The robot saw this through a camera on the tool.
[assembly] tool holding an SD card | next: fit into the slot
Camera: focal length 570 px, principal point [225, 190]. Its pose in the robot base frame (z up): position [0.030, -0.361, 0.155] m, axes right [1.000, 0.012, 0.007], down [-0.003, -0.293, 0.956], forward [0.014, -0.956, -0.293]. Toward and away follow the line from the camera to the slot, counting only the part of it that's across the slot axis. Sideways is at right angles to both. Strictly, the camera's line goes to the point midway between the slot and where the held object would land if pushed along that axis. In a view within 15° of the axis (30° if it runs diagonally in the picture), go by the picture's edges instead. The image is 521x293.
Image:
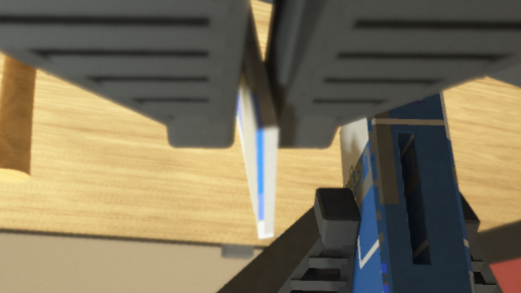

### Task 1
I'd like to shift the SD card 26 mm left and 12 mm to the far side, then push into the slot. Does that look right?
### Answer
No. That move goes the wrong way. Swing the SD card's rear end 3° right and 3° to the far side, pivoting on its leading end. Twist it 10° clockwise, as seen from its rear end. Shift the SD card 26 mm right and 12 mm to the far side. Then slide it straight in.
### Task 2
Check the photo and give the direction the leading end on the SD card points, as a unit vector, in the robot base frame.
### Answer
[0.07, -0.99, 0.10]
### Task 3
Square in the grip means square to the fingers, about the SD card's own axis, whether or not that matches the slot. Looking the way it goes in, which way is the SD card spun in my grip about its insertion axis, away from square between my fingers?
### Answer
Counterclockwise
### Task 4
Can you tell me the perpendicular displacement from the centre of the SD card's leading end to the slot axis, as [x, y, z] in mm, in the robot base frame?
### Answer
[28.4, 0.0, 0.0]
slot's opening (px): [413, 194]
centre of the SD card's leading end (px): [252, 164]
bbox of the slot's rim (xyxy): [397, 131, 431, 264]
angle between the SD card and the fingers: 6°
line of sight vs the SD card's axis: 26°
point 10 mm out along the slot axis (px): [433, 168]
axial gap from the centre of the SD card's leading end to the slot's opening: 12 mm
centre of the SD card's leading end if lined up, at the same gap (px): [437, 163]
